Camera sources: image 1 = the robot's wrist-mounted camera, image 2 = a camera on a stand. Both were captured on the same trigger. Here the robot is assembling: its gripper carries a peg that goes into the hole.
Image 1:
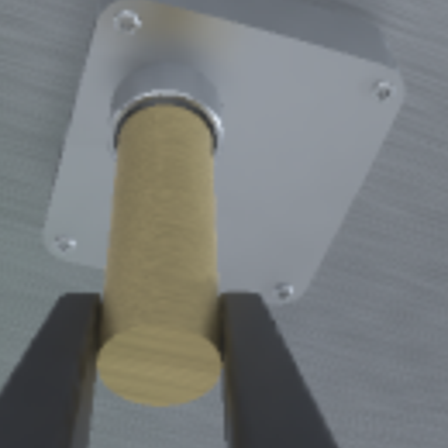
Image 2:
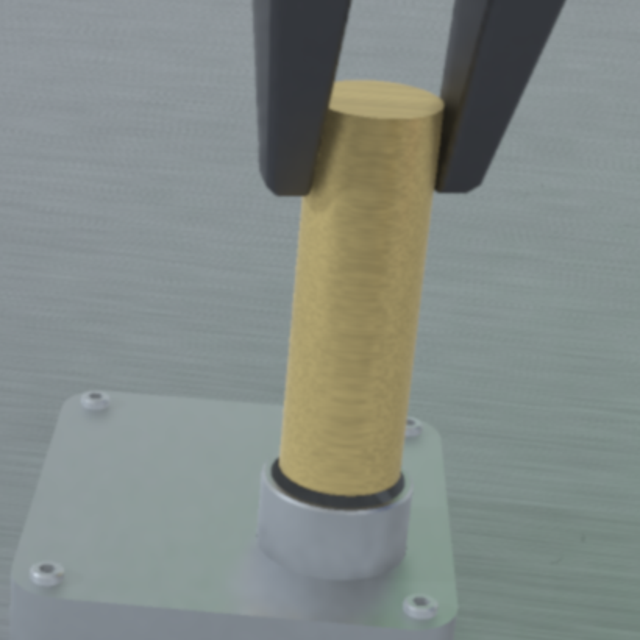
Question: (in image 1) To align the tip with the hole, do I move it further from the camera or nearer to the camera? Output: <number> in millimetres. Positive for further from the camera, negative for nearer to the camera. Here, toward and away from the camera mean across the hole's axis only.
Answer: 0.6
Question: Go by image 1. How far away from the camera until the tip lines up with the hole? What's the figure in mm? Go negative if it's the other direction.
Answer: 0.6
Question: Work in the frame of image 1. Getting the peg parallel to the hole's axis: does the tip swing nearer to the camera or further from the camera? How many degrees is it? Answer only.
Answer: 0°
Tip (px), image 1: [165, 144]
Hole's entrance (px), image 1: [165, 141]
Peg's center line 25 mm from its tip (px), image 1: [162, 228]
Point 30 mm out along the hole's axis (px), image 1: [162, 242]
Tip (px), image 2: [339, 466]
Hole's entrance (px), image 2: [337, 475]
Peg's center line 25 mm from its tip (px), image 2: [355, 311]
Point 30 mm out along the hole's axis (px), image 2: [356, 289]
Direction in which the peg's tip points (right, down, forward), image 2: [-0.06, 0.91, 0.42]
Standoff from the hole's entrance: 1.9 mm
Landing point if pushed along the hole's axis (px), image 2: [338, 477]
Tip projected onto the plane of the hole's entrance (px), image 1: [165, 139]
